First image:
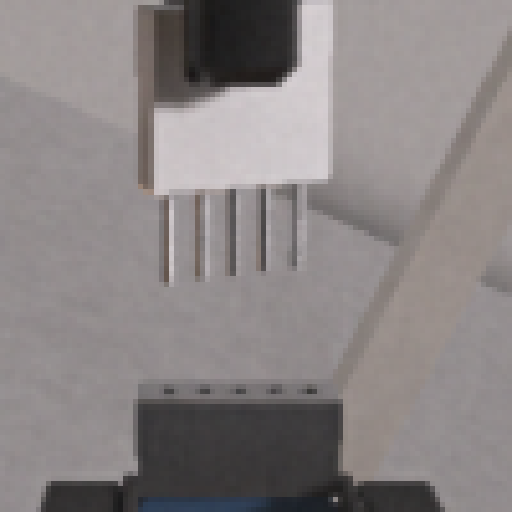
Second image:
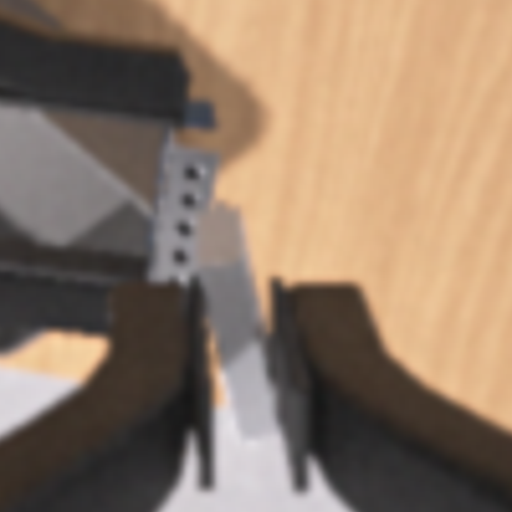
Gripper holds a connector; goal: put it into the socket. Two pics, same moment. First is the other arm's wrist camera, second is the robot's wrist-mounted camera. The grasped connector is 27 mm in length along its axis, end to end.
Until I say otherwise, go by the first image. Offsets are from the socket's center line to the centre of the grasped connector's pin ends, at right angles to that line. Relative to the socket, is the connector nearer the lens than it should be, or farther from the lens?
Farther
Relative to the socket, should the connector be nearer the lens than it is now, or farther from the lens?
Nearer
